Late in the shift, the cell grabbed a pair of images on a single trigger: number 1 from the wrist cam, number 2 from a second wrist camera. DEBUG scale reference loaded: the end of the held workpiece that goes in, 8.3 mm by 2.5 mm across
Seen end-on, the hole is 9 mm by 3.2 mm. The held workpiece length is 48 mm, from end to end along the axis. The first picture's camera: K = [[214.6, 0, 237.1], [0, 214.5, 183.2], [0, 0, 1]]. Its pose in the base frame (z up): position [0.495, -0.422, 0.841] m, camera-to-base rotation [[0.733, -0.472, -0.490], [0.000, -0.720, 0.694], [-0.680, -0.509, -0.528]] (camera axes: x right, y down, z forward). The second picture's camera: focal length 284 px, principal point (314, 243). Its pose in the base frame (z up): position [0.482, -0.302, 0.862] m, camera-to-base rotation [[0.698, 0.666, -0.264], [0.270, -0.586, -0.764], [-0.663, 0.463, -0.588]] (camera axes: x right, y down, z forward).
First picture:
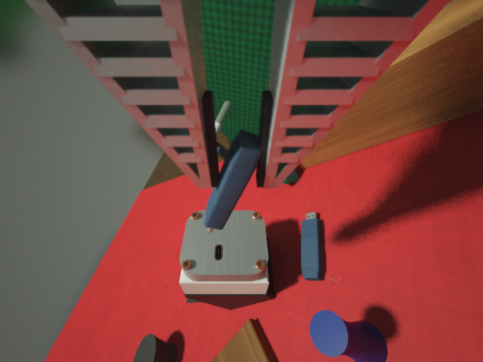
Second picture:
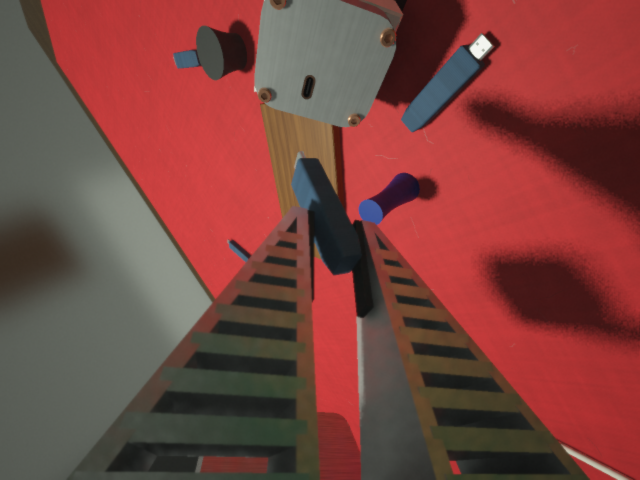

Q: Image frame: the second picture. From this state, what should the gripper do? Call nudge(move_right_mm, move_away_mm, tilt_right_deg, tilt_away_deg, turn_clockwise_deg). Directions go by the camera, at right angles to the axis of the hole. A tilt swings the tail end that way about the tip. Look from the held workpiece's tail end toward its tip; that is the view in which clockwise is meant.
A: nudge(2.0, -7.8, -20, -2, 0)
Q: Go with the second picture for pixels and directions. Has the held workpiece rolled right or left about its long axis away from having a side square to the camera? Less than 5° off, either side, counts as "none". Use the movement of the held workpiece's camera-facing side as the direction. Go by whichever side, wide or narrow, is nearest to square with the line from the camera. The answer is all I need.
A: Right
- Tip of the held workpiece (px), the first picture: (210, 225)
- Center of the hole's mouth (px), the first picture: (218, 252)
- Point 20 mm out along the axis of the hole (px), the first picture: (216, 235)
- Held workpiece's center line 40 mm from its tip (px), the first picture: (240, 160)
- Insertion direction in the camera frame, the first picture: [0.00, 0.69, 0.72]
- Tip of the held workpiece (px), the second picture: (298, 159)
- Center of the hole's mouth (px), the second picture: (308, 87)
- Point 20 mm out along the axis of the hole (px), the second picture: (307, 109)
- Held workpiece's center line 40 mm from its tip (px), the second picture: (336, 242)
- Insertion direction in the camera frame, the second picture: [0.01, -0.79, 0.61]
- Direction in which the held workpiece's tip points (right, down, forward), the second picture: [-0.32, -0.79, 0.52]
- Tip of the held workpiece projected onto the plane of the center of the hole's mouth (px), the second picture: (302, 104)
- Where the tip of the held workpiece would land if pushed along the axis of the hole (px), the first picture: (216, 264)
